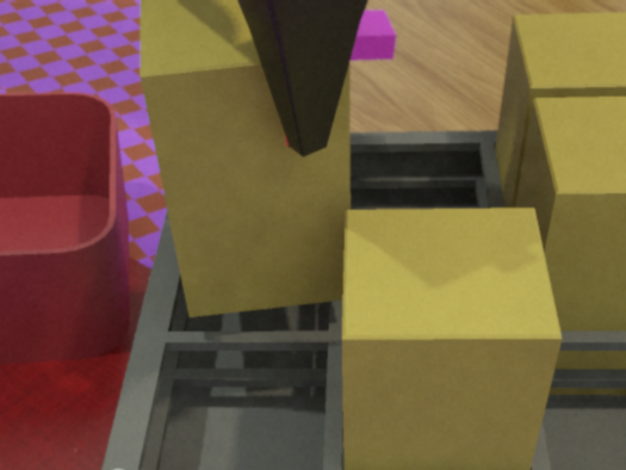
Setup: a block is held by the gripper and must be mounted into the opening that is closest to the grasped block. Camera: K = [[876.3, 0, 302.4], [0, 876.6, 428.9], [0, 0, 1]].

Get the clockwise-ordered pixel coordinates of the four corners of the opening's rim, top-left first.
(188, 233), (332, 231), (328, 331), (167, 331)

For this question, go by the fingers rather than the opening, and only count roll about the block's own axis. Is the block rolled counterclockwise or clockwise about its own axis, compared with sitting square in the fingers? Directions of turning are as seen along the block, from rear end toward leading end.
Clockwise

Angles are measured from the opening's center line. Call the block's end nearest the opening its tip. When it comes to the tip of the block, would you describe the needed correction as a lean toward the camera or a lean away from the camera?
Toward

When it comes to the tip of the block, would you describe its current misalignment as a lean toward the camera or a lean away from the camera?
Away

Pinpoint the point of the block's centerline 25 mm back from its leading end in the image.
(256, 191)

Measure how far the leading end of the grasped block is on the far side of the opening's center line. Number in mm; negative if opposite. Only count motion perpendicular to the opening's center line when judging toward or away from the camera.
-2

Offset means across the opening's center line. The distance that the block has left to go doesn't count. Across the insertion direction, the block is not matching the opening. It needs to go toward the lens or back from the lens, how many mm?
Back from the lens, 2 mm.

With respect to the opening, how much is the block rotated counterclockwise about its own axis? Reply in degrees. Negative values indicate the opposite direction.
9

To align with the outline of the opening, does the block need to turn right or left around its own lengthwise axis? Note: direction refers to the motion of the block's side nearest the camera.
Left

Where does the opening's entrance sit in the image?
(254, 279)

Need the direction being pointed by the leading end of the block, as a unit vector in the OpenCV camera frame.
[0.05, 0.62, 0.78]

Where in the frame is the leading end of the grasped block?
(263, 256)

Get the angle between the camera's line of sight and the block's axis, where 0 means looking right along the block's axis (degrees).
50

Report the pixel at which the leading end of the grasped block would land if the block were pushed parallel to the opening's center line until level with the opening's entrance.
(265, 281)

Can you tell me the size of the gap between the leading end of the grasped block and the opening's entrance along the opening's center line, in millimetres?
10
